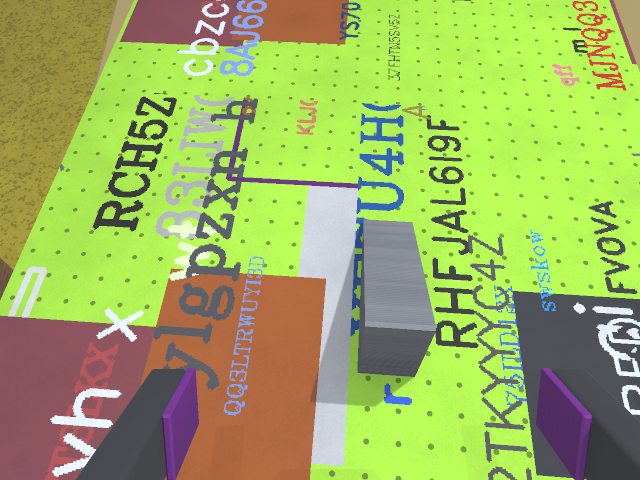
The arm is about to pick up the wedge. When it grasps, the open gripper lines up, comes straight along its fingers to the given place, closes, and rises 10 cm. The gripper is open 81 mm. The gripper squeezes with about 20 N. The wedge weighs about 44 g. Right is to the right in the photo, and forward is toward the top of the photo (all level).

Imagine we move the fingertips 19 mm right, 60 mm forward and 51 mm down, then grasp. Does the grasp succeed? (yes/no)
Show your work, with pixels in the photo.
Open fingertips: [293, 274] and [505, 274]
Their height above the table: 38 mm
Way in: clear.
The fingers overlap it by 19 mm from their tips.
Width at the pads: 24 mm
Once gripped, the pads press on it head-on.
Weight: about 44 g
Center of mass: [390, 299]
The pads can hold that.
Answer: yes
